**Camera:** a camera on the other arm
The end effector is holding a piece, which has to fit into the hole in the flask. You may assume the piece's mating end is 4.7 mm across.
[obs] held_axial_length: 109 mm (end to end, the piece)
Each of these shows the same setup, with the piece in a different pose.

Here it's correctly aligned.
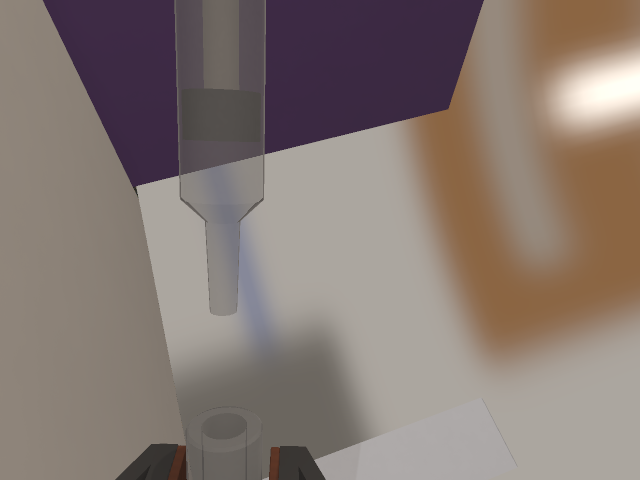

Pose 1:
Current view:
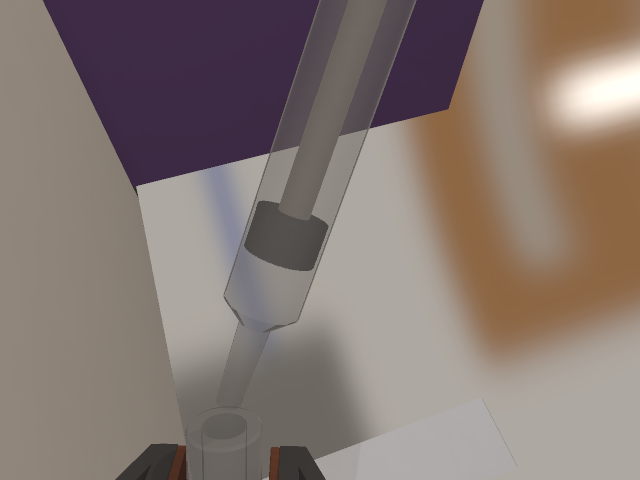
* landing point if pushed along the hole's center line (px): (228, 426)
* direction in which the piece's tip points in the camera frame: [-0.33, 0.92, 0.21]

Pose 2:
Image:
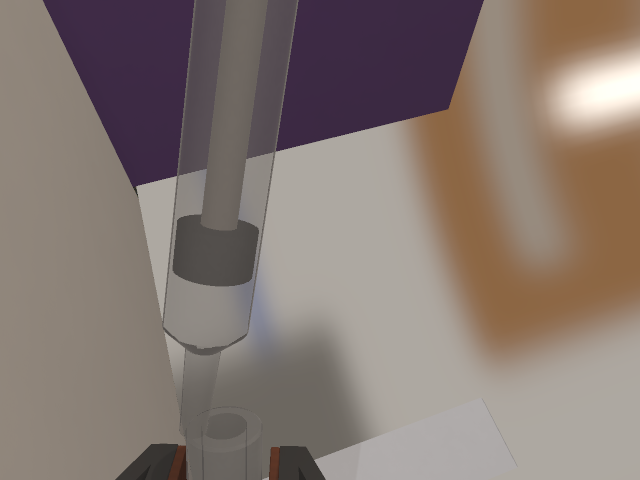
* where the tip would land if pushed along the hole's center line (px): (193, 443)
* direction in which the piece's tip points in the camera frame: [-0.17, 0.95, 0.26]

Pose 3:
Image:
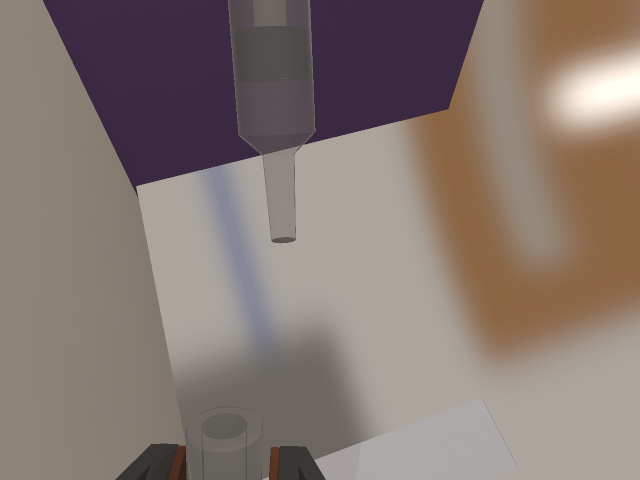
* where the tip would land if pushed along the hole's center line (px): (280, 398)
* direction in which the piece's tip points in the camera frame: [0.04, 0.97, 0.24]

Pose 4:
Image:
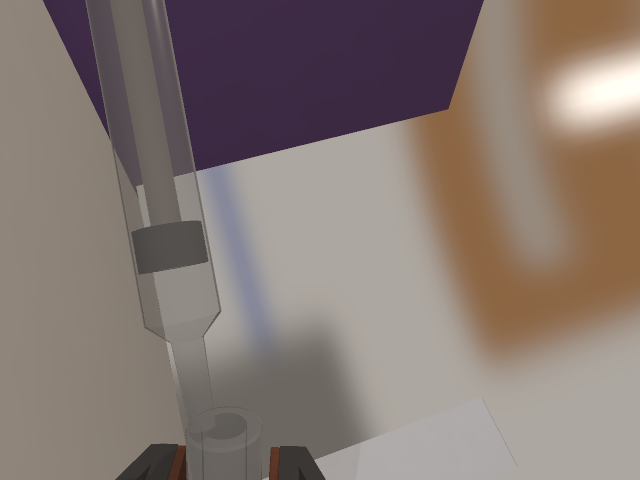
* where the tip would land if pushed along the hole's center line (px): (203, 432)
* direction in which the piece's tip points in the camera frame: [0.19, 0.98, -0.03]

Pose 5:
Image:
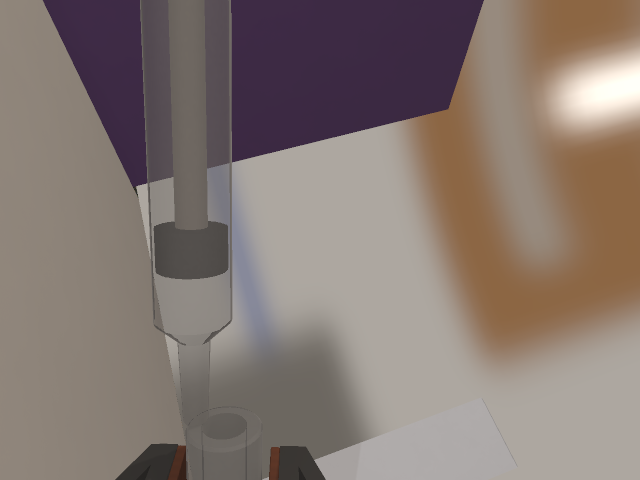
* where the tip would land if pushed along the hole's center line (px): (195, 419)
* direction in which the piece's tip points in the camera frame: [-0.03, 0.98, 0.21]
